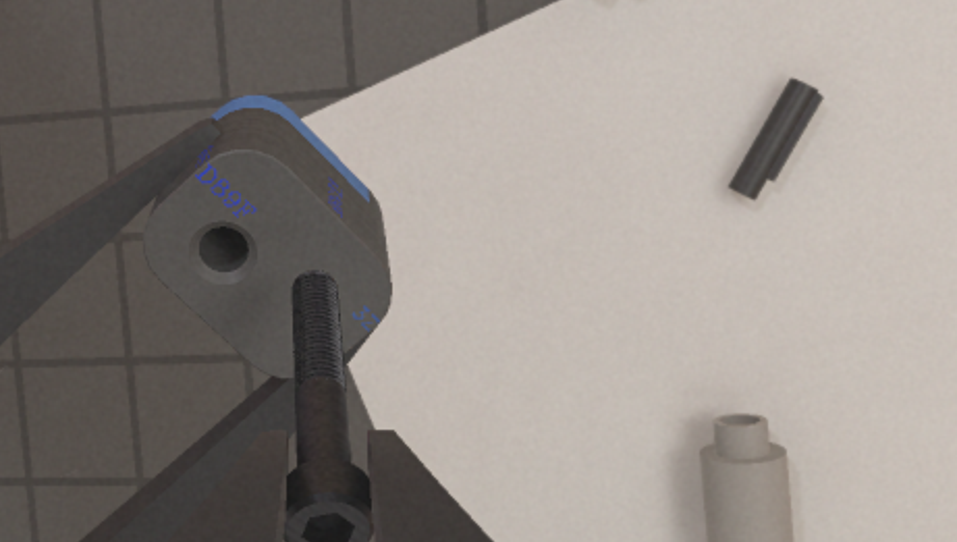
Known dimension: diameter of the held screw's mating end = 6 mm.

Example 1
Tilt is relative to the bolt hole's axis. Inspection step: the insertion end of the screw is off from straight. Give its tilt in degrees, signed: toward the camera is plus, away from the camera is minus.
9°
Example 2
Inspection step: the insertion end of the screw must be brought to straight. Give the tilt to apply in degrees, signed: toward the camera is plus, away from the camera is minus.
-9°
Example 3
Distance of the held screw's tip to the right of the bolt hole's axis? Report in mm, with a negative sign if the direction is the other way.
+13
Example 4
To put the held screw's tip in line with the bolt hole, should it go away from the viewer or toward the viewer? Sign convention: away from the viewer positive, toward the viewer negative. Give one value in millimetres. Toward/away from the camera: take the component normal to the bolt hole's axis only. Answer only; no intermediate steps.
+2
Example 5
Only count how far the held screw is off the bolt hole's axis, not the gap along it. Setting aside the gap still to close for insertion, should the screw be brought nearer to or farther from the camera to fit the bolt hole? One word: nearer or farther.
farther
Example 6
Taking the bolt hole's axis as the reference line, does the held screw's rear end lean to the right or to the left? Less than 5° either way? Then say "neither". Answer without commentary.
neither
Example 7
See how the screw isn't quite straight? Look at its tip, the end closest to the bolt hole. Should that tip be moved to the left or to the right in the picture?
Right
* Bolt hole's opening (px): [222, 253]
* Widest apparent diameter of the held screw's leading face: 45 px
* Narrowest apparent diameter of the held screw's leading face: 37 px
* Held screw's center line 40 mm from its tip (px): [327, 523]
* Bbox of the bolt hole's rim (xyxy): [198, 230, 247, 276]
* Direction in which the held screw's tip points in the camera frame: [-0.04, -0.54, 0.84]
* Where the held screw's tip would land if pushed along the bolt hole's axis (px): [315, 248]
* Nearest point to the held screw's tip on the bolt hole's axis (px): [215, 293]
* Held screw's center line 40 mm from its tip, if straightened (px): [312, 468]
